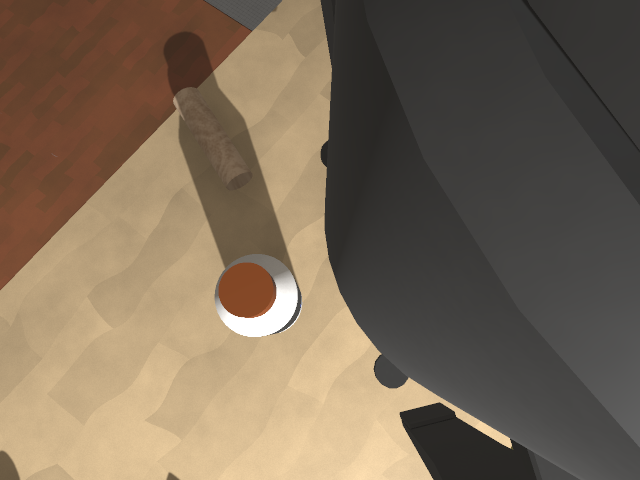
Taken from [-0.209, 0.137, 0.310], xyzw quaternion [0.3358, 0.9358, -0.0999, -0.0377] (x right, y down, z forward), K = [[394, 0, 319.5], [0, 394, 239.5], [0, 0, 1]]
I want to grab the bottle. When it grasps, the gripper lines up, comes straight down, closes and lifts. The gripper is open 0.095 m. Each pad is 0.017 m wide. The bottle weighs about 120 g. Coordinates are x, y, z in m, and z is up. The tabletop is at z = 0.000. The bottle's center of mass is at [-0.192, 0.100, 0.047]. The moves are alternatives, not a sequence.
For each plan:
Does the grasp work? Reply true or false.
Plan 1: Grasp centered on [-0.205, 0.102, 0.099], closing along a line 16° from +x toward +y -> true
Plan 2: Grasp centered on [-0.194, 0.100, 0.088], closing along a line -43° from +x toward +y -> true
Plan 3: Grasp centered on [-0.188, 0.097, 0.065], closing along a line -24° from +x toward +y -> true
